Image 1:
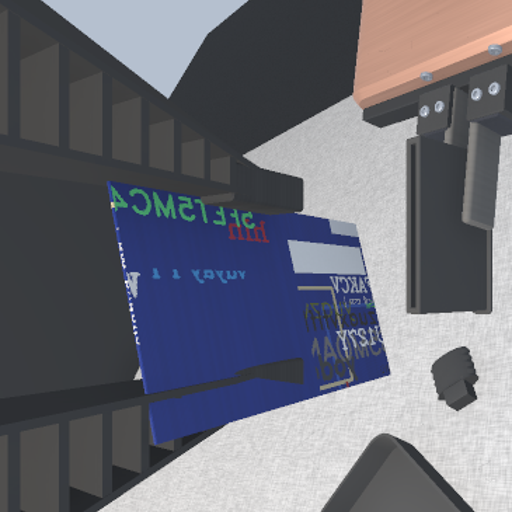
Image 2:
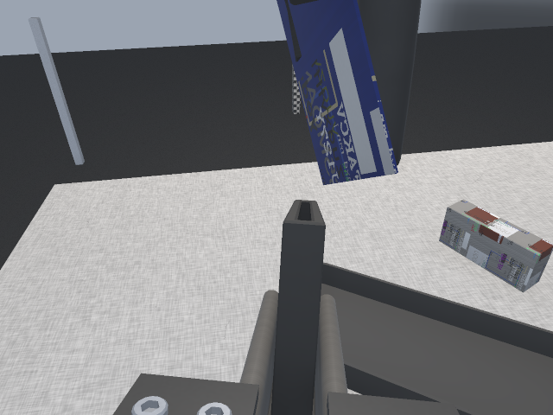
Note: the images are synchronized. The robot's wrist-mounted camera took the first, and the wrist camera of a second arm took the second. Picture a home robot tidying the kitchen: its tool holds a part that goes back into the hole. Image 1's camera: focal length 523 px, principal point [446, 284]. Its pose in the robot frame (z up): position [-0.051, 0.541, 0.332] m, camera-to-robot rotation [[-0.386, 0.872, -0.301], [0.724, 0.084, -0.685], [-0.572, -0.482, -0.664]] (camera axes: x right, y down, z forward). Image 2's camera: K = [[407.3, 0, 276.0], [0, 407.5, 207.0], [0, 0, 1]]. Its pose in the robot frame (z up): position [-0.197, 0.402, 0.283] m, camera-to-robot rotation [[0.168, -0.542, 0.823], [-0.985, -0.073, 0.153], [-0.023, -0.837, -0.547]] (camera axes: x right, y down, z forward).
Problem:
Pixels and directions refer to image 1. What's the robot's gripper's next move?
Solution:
Swing the part's rear end 18° to the far side, pivoting on its tip. Roll it 16° clockwise, as seen from its rear end. Move the part 25.5 mm toward the top of the picture and 11.6 mm to the near side. Then slide it straight in.
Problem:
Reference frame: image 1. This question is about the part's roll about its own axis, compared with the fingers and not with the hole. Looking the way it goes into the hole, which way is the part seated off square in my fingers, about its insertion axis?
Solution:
Counterclockwise
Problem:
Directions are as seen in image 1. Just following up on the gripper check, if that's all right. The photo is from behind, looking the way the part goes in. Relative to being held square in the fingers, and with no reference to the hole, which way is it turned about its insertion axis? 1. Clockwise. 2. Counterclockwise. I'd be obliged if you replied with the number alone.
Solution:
2
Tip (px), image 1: [372, 298]
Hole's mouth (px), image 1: [412, 225]
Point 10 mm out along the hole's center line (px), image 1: [389, 222]
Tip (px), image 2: [352, 180]
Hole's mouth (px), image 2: [305, 207]
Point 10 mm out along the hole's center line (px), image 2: [308, 164]
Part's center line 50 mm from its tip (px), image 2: [309, 9]
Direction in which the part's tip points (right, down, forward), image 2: [0.25, 0.97, 0.05]
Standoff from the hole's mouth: 6.8 mm
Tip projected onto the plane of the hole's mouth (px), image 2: [350, 204]
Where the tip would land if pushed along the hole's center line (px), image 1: [387, 297]
